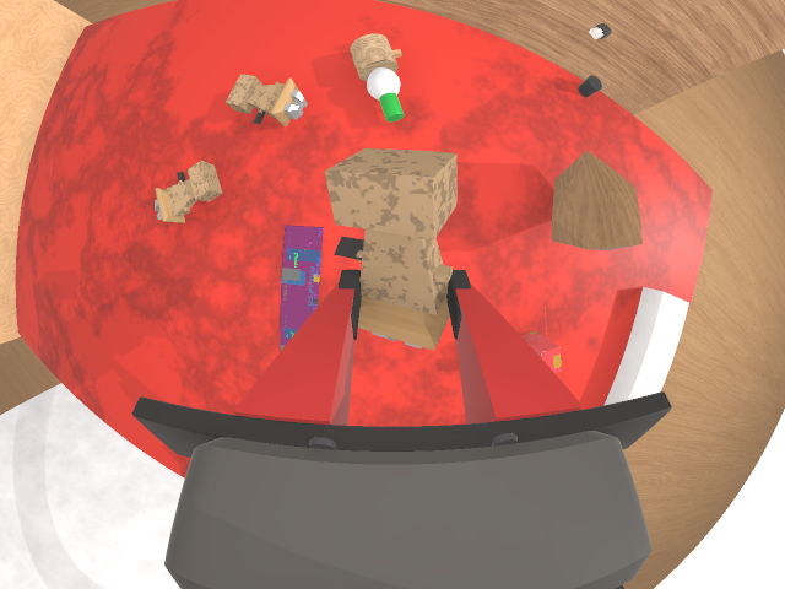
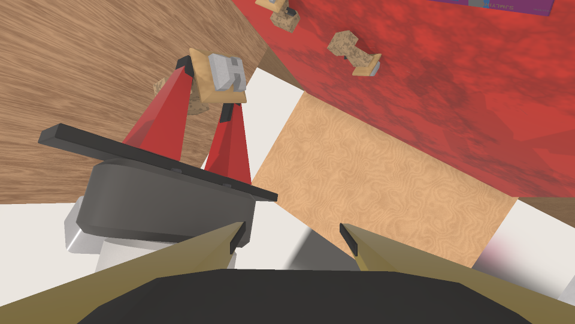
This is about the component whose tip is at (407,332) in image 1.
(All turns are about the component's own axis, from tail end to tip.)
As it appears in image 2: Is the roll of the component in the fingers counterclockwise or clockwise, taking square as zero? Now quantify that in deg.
counterclockwise, 25 degrees

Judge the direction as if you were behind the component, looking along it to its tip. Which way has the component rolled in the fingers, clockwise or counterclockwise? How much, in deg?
clockwise, 25 degrees

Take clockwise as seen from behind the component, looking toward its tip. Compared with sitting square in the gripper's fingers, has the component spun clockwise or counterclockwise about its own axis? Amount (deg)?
clockwise, 25 degrees

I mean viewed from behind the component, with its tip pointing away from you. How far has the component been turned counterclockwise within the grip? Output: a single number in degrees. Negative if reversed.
-25
